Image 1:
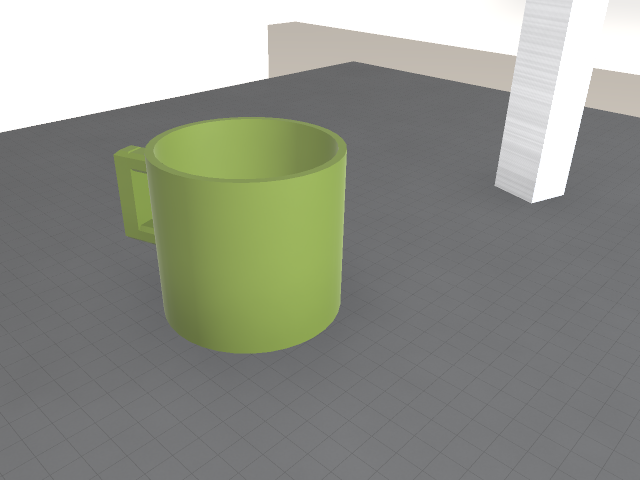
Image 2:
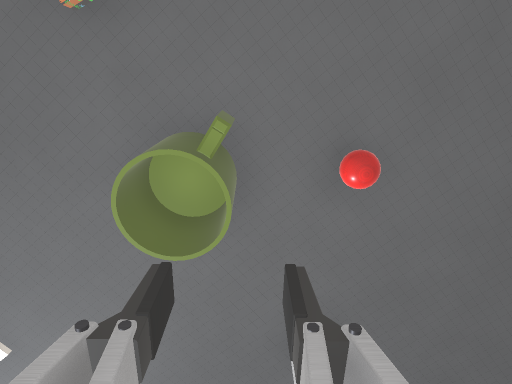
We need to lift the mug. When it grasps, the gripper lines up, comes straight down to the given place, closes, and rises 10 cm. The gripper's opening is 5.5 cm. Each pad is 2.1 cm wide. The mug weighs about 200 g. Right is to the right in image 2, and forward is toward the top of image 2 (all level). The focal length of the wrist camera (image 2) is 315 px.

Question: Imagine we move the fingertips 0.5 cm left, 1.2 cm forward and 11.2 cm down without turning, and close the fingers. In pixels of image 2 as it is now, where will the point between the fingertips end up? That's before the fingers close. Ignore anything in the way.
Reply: (231, 189)

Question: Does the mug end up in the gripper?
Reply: Yes

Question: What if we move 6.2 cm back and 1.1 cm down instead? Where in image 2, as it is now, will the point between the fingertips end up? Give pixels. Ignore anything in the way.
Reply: (232, 360)

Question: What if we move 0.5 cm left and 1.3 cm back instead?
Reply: (220, 305)

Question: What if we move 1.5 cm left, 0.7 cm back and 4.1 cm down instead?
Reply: (209, 253)

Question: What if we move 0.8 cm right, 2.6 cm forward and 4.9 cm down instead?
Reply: (245, 199)

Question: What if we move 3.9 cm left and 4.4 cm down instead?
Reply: (171, 241)

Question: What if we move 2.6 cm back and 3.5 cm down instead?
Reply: (233, 284)

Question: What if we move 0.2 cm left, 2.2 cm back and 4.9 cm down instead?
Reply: (231, 266)

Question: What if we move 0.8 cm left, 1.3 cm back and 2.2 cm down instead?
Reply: (218, 279)
